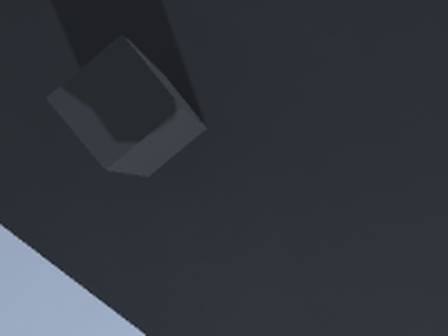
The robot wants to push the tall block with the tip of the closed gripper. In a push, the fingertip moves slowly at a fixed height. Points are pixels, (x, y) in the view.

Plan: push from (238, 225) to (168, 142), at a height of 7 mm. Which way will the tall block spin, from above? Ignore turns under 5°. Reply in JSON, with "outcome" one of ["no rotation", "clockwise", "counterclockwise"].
{"outcome": "no rotation"}
